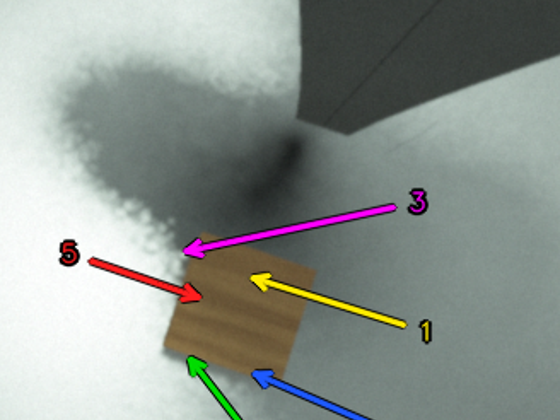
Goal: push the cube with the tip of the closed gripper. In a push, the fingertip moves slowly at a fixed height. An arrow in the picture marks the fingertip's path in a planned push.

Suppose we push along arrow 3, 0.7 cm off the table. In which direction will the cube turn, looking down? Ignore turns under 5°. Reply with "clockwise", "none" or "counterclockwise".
counterclockwise
